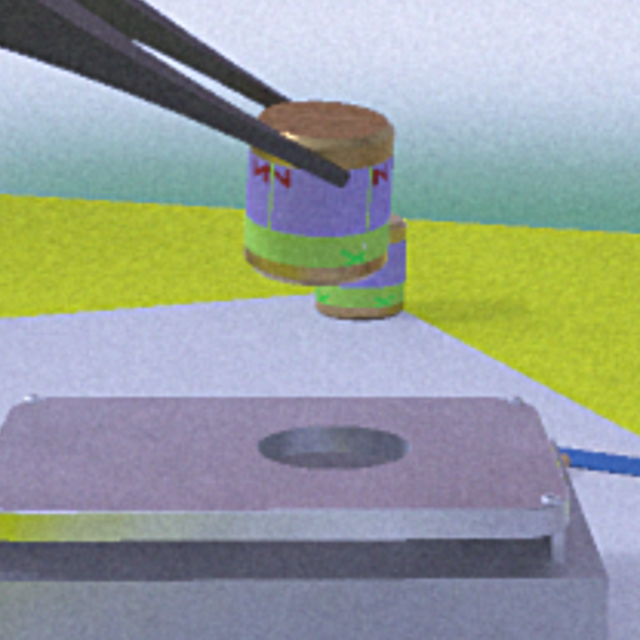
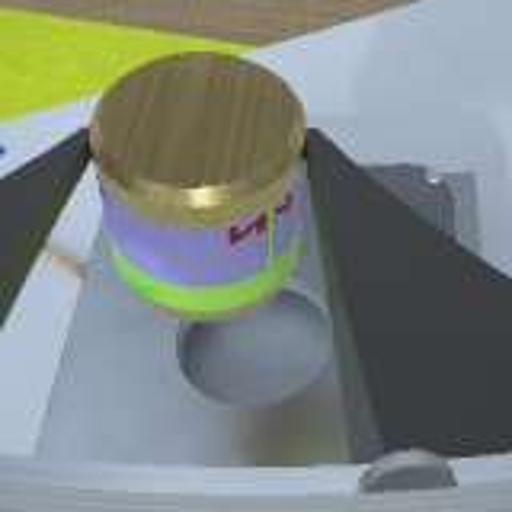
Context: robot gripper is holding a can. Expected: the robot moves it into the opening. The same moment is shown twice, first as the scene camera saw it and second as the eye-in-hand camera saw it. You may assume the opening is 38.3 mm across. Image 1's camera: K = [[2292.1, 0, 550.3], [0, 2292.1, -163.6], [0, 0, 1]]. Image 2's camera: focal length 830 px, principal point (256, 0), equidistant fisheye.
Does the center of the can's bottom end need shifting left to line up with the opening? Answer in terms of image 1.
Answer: no
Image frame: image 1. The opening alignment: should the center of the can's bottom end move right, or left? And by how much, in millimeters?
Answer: right, 6.0 mm
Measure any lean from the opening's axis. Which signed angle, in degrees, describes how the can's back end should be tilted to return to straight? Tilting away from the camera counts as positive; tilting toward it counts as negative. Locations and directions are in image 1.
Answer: +8.6°
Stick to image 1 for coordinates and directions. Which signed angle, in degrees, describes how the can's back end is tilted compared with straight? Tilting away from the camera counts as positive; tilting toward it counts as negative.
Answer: -8.6°
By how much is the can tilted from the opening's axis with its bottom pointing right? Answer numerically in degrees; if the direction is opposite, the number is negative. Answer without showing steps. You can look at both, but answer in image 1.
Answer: -1.5
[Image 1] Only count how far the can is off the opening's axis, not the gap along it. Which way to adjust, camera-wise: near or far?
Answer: Near.
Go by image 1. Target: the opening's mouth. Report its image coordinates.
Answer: (334, 446)
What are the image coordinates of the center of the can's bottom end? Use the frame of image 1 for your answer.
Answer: (315, 263)
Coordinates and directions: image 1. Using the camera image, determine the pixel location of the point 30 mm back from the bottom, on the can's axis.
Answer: (321, 147)
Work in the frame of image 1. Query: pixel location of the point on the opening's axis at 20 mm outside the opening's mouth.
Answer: (336, 367)
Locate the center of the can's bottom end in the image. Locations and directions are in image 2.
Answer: (206, 249)
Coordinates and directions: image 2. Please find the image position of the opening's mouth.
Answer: (253, 336)
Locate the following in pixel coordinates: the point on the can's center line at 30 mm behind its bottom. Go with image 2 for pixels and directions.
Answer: (198, 144)
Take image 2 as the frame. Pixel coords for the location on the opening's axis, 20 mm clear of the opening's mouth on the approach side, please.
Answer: (239, 293)
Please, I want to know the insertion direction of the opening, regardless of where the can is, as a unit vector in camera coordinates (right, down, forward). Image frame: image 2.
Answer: [0.15, 0.79, 0.60]
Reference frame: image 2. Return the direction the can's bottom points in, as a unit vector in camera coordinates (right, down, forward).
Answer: [0.00, 0.80, 0.60]
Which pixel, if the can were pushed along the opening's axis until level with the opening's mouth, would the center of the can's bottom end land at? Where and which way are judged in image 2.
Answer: (244, 357)
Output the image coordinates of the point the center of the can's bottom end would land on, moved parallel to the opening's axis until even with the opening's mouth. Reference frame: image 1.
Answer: (310, 445)
